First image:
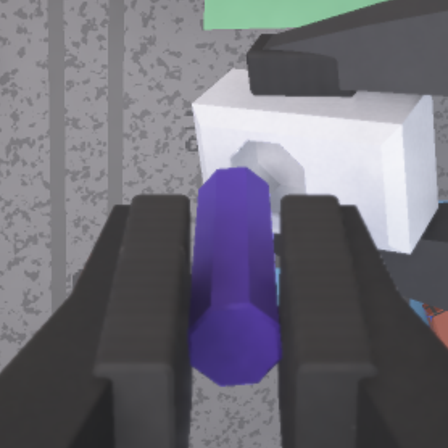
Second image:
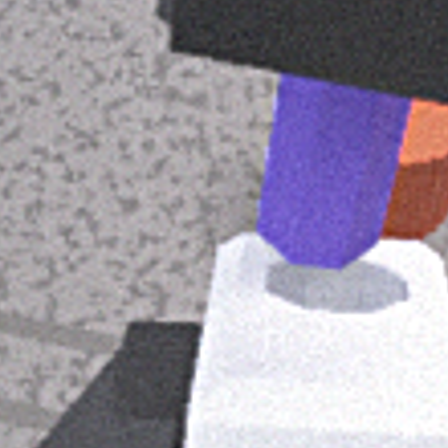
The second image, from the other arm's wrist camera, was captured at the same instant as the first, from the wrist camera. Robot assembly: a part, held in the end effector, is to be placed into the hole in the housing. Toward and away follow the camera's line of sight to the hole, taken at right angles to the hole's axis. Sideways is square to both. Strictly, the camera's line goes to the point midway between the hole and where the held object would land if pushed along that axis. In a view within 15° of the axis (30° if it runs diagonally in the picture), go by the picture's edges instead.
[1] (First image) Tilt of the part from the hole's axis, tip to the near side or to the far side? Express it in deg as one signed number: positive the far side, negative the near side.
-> 23
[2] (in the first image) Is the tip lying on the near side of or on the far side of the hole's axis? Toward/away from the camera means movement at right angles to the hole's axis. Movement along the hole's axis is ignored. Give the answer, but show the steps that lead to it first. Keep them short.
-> The first image: tip at (234, 198), hole at (267, 179)
The second image: tip at (317, 224), hole at (337, 282)
Let g be the gap along the axis, d the offset away from the first image's camera, and s the offset to the right in the first image
s ≈ -1.5 mm
In the first image it looks 5.3 mm out along the axis: 0.63 g + 0.78 d + 0.01 s = 5.3
In the second image it looks 4.7 mm out along the axis: 0.92 g + 0.25 d - 0.3 s = 4.7
Solving: g = 3.5 mm, d = 3.9 mm
Answer: far side
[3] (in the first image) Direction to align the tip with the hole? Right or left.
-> right
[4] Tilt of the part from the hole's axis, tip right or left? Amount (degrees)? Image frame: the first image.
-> left, 16°
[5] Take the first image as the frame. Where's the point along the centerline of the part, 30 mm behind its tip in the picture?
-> (234, 302)
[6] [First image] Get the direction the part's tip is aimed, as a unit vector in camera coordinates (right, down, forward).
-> [0.00, -0.28, 0.96]
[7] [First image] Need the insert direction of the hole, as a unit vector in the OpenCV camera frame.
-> [0.45, -0.37, 0.81]
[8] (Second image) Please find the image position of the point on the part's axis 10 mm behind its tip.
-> (333, 141)
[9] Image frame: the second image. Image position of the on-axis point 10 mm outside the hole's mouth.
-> (344, 168)
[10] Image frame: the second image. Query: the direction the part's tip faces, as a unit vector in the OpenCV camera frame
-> [-0.14, 0.75, 0.65]
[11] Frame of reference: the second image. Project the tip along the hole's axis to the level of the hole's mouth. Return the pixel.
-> (314, 264)
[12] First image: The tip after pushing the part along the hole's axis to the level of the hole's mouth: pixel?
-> (245, 187)
